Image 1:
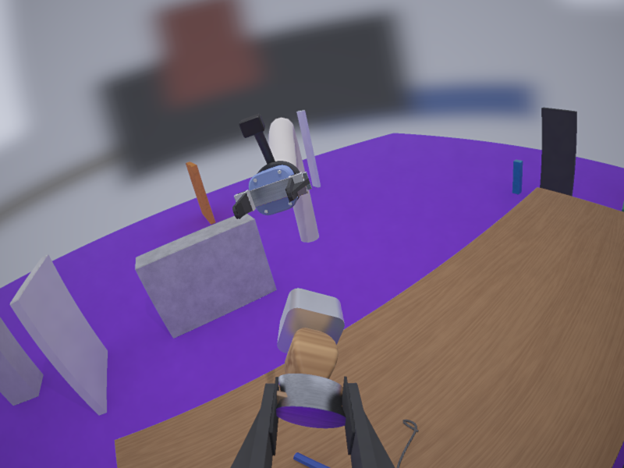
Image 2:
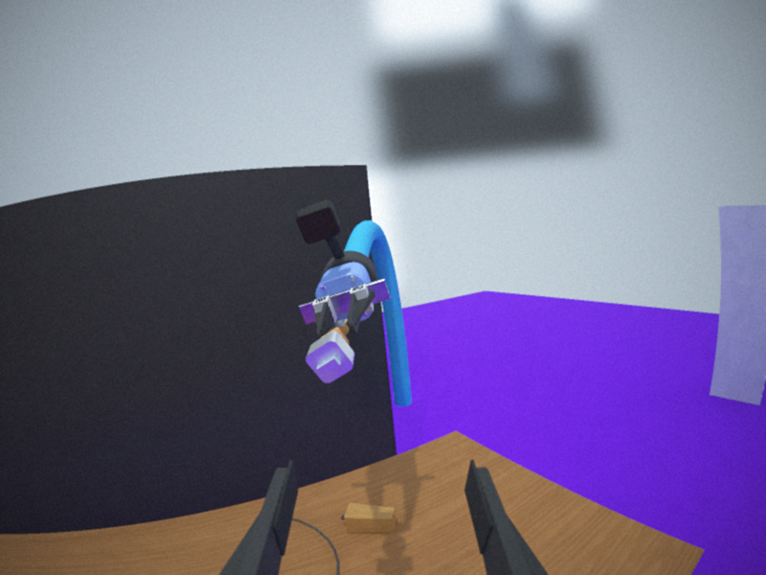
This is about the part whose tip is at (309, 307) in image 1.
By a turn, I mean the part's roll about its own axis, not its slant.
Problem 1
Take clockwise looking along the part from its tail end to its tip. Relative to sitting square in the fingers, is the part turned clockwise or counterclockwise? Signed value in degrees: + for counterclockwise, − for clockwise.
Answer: -17
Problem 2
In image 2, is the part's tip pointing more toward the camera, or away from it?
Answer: toward
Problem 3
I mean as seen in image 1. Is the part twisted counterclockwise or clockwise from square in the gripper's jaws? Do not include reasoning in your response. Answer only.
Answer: clockwise
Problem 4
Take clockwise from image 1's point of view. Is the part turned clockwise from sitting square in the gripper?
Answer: yes
